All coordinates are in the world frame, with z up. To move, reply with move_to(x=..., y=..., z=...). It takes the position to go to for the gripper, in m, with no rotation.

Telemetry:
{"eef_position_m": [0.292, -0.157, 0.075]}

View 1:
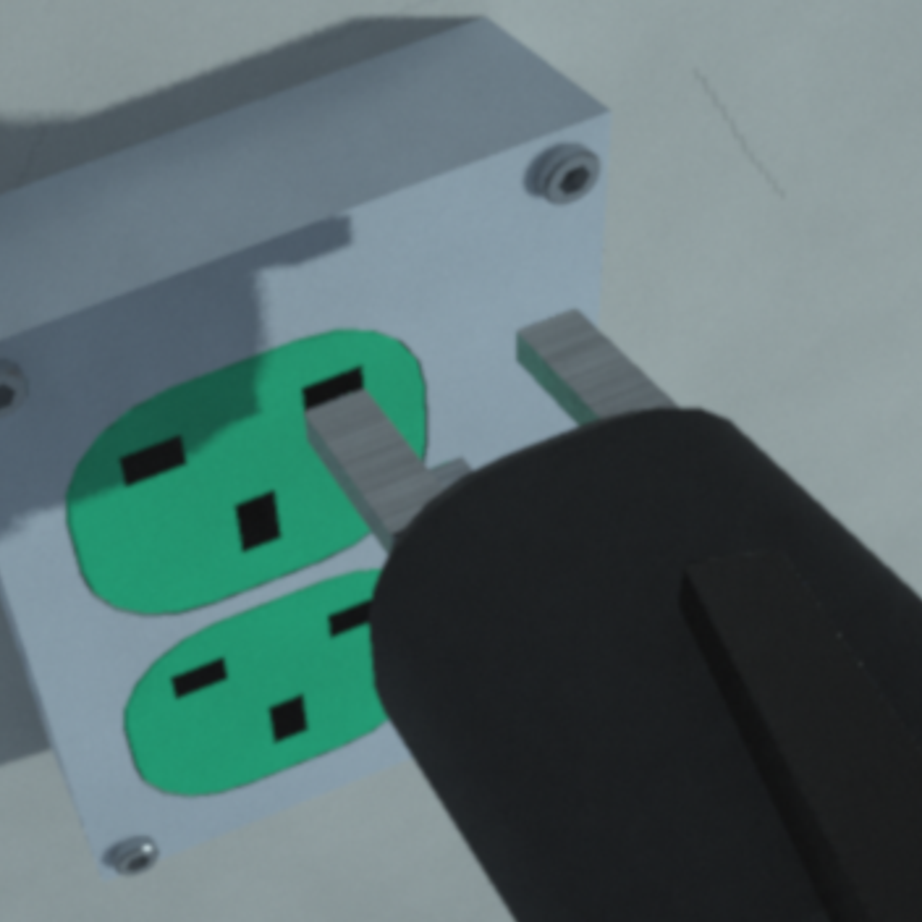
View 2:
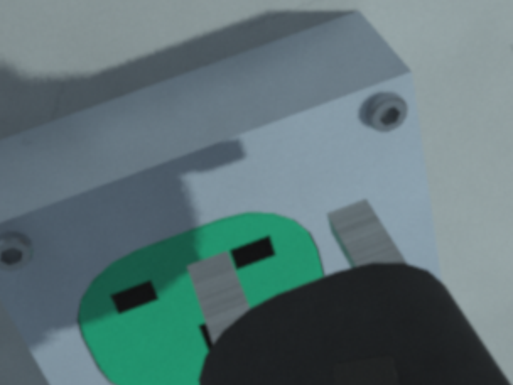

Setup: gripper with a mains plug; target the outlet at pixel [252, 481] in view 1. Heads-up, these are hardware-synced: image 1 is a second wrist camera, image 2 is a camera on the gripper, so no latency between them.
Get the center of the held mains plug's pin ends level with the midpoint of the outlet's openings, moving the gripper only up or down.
move_to(x=0.292, y=-0.157, z=0.058)
